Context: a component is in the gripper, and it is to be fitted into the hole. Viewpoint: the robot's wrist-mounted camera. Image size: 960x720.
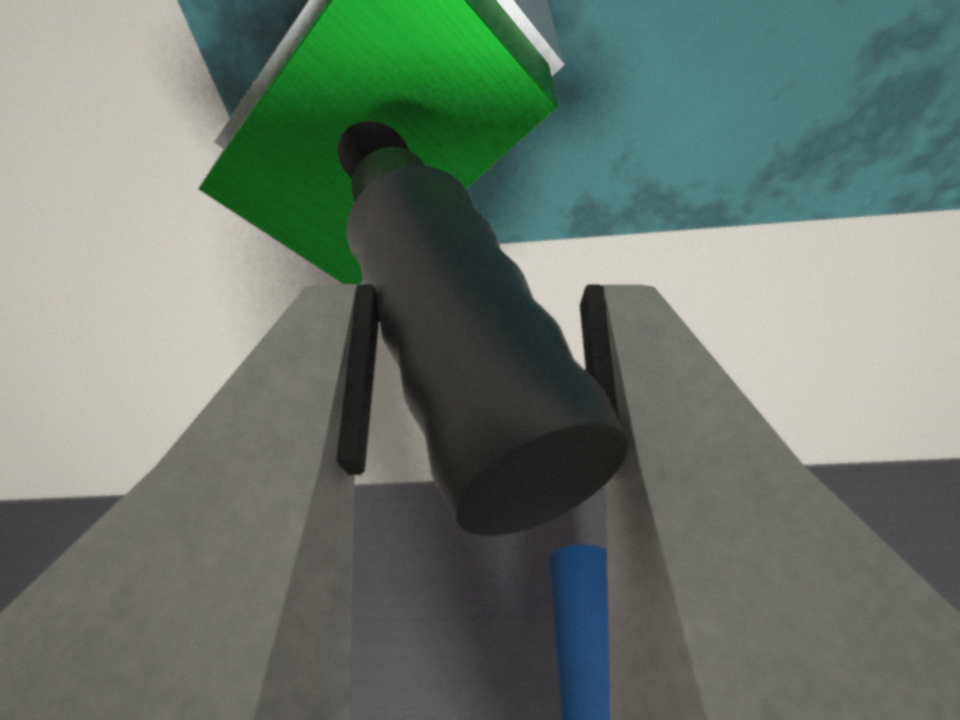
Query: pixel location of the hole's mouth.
[374, 156]

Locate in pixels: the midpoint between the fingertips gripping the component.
[479, 293]

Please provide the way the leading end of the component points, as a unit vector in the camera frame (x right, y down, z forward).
[-0.35, -0.69, 0.63]

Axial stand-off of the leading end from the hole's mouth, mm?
15.2 mm

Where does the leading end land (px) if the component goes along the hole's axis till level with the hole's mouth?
[400, 137]

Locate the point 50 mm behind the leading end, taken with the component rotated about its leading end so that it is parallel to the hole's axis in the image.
[332, 469]

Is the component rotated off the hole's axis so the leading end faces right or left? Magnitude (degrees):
left, 19°

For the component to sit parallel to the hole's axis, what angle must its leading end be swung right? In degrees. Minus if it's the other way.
19

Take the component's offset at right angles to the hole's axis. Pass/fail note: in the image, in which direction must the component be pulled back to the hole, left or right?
Left

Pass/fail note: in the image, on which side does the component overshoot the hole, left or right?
Right

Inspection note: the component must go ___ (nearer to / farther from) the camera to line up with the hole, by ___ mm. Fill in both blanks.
Farther from, 5.1 mm

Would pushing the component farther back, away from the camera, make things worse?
No

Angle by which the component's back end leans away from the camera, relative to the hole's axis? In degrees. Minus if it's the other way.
-8

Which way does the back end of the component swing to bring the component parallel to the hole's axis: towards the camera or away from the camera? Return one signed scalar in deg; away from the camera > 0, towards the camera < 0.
8
